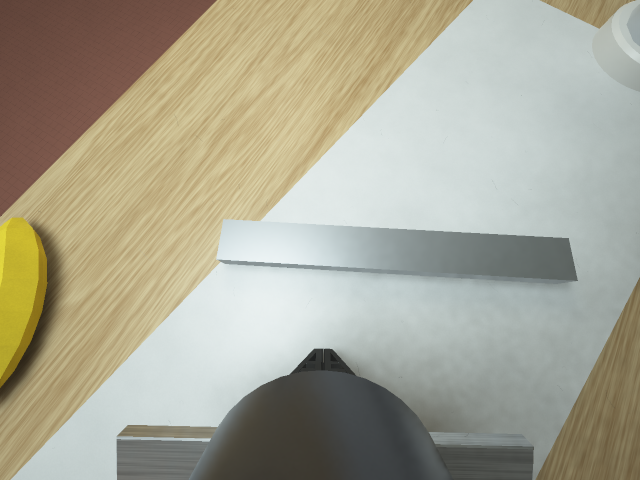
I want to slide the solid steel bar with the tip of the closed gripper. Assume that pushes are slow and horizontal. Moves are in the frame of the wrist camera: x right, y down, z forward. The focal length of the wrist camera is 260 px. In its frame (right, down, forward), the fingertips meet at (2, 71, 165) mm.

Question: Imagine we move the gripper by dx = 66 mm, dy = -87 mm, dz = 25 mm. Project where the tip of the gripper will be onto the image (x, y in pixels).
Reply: (413, 218)

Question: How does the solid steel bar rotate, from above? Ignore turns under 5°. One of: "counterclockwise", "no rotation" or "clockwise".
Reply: no rotation
